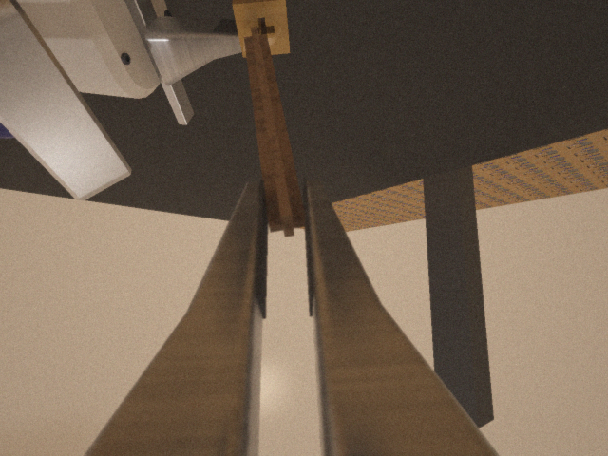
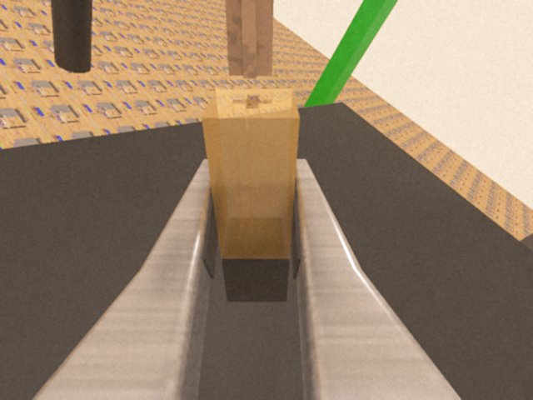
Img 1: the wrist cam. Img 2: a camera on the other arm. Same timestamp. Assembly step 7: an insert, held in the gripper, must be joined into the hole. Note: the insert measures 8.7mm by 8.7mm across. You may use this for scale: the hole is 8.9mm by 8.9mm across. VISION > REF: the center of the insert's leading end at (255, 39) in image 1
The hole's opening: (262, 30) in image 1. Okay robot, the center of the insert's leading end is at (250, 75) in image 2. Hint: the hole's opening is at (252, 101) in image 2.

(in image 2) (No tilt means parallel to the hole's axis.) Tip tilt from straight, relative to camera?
5° toward the camera.

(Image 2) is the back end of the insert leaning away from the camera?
yes

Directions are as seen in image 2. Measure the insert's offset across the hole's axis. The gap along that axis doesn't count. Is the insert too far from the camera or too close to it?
Too close to the camera, by 3 mm.

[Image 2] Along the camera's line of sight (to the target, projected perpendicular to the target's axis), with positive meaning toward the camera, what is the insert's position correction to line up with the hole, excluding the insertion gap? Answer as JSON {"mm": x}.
{"mm": -3}

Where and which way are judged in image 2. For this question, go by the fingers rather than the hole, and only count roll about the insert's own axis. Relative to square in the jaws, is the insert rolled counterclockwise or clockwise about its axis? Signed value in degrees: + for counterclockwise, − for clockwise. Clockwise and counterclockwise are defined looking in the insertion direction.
2

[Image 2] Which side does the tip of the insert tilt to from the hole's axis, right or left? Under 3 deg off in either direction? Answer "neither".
neither
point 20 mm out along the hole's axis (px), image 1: (263, 57)
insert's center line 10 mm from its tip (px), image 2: (249, 17)
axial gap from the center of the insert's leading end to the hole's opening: 0.6 cm
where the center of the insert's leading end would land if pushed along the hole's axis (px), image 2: (251, 105)
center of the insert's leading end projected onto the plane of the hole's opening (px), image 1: (255, 30)
